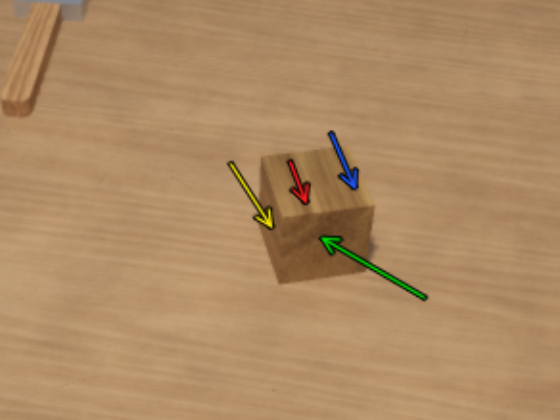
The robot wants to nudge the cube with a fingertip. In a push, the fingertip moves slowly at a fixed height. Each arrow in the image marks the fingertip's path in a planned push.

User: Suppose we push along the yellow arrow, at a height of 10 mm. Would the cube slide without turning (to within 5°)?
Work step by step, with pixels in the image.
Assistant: The push goes from (230, 163) to (270, 226).
In the image, it goes mostly down.
The center of mass is at (313, 215). Projected to the push's height, it's at (312, 234).
The push's line passes left of the center of mass.
Pushing down, left of the center of mass, turns it counterclockwise.
Answer: No
